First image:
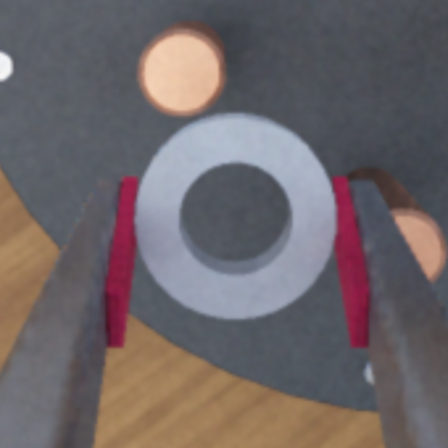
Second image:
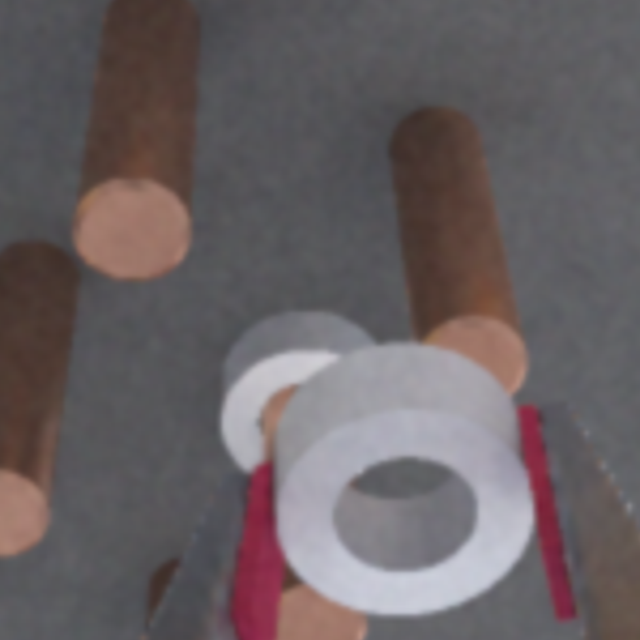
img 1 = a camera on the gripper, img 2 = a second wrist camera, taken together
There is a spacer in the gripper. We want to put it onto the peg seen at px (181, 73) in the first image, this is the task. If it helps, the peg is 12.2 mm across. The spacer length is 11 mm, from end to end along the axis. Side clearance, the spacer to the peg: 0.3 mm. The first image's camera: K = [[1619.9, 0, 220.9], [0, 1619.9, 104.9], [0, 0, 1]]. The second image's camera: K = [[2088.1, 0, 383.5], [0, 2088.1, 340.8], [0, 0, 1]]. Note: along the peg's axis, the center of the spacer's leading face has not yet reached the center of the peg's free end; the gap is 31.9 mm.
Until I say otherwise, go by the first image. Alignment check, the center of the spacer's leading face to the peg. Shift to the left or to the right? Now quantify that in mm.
7 mm left
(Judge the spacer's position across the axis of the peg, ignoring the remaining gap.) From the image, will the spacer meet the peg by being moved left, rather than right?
Yes
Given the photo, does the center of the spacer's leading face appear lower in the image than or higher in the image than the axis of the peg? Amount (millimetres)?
14 mm lower
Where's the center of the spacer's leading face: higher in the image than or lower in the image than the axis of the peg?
Lower
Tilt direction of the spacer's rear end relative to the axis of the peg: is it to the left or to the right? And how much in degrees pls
0°
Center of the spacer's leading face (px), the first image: [234, 208]
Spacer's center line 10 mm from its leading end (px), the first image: [235, 218]
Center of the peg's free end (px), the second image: [472, 368]
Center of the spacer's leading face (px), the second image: [397, 444]
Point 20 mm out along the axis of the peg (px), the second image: [490, 476]
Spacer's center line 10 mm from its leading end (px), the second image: [405, 511]
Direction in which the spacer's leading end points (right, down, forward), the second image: [-0.06, -0.55, 0.83]
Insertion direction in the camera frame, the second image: [-0.05, -0.53, 0.85]
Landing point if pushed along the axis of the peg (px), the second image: [379, 271]
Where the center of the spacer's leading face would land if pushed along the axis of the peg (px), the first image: [232, 176]
